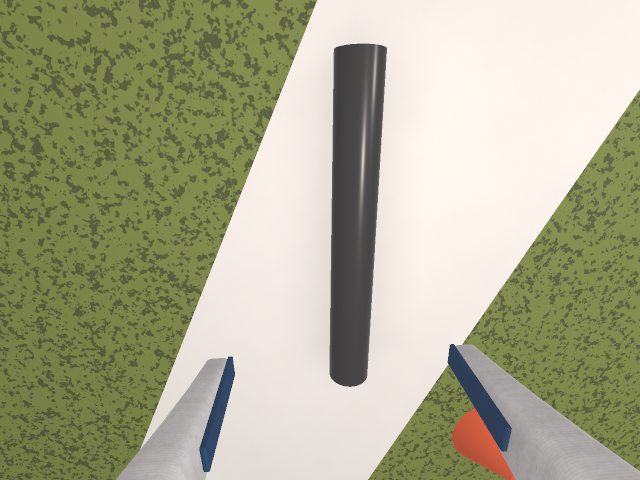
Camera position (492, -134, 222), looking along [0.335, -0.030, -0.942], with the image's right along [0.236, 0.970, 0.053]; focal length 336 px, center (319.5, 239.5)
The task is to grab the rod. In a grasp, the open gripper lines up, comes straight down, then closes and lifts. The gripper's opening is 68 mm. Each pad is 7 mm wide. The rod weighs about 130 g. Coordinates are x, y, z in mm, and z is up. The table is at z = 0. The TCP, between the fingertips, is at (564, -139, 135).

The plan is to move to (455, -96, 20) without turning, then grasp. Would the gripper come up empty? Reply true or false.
true

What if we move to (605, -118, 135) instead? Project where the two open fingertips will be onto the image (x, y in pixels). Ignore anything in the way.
(328, 444) and (516, 432)

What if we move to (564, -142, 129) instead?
(229, 355) and (434, 344)
